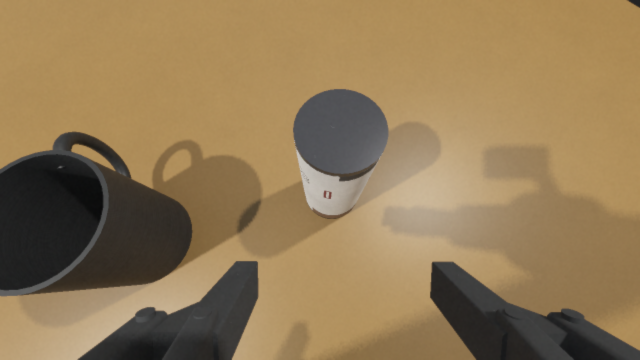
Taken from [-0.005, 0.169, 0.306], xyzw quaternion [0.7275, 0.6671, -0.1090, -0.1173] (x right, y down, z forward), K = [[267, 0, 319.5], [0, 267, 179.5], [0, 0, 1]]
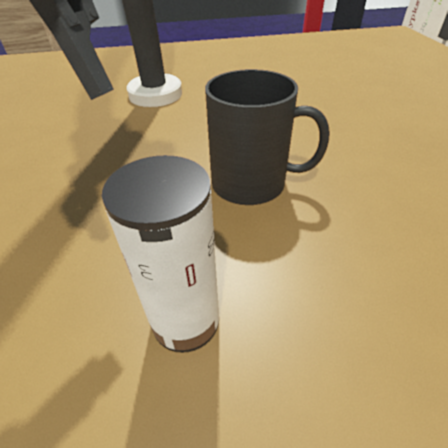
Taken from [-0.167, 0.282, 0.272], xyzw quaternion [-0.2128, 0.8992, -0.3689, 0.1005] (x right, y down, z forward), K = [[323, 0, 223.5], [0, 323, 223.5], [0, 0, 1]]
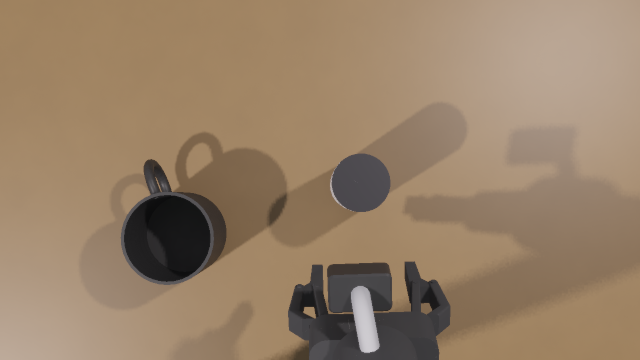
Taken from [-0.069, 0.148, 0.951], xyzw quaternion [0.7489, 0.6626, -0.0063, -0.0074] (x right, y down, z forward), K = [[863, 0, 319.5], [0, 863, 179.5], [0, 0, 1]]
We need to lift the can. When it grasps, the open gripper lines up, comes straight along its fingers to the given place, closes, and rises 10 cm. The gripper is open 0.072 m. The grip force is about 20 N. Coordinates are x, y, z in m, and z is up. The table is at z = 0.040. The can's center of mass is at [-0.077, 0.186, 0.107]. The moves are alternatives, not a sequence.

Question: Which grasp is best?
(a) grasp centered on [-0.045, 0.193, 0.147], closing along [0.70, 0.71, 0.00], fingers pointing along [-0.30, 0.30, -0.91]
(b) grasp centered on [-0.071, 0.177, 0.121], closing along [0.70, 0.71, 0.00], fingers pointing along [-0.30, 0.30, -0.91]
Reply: (b)
